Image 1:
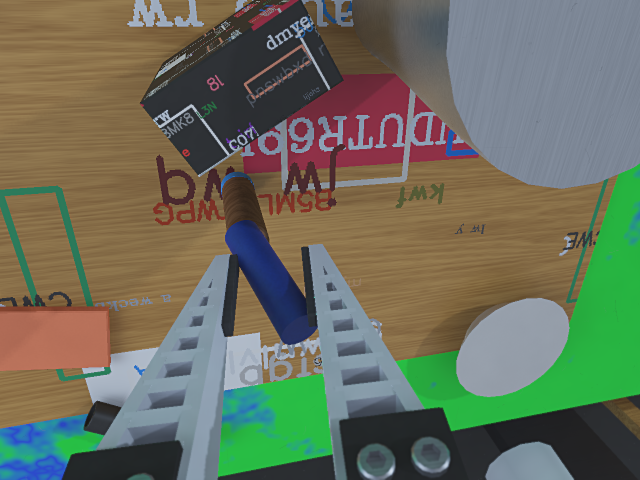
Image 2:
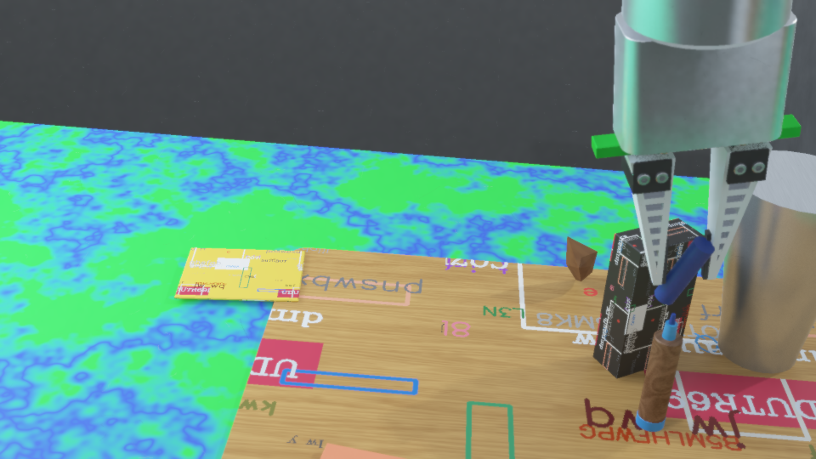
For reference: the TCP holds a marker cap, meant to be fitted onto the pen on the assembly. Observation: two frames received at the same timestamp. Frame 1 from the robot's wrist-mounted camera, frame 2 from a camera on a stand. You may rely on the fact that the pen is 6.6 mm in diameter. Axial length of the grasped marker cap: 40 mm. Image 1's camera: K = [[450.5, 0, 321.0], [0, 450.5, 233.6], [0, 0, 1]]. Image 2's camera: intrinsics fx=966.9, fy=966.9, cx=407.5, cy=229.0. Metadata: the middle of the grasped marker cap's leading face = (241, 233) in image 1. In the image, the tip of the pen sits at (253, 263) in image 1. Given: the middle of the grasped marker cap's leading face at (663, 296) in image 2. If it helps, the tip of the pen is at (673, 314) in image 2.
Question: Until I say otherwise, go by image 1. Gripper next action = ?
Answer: Tilt the marker cap's tail end 14 degrees left and 16 degrees closer to the camera, pivoting on its leading end. Move the marker cap 1.9 mm right and 12.4 mm farther from the camera. Then slide it straight on.
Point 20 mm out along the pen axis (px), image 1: (260, 298)
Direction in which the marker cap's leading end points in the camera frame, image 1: [-0.49, -0.61, 0.63]
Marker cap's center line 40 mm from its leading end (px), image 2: (704, 245)
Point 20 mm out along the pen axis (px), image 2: (681, 280)
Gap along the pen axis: 2.0 mm
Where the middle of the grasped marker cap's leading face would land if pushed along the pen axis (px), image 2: (663, 300)
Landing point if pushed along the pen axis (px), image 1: (240, 230)
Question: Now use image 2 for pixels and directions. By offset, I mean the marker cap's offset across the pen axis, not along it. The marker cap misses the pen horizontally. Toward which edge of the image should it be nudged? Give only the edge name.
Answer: right
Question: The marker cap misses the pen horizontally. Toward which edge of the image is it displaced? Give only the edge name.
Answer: left
